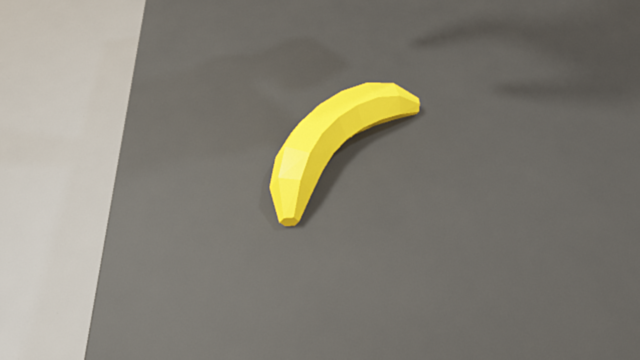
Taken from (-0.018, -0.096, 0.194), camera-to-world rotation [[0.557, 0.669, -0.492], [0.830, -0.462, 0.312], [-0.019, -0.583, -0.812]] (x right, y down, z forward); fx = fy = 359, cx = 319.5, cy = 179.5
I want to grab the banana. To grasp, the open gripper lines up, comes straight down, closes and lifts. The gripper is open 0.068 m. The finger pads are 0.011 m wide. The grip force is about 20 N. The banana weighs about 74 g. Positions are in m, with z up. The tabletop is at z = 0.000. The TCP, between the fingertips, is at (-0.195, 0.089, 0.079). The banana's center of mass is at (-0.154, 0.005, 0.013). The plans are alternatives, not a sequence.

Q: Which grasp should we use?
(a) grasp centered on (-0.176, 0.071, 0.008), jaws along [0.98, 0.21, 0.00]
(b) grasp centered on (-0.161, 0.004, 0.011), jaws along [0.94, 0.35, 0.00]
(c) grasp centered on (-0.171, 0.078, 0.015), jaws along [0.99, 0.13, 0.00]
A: (b)

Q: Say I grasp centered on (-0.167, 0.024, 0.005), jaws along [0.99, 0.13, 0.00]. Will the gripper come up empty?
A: No.
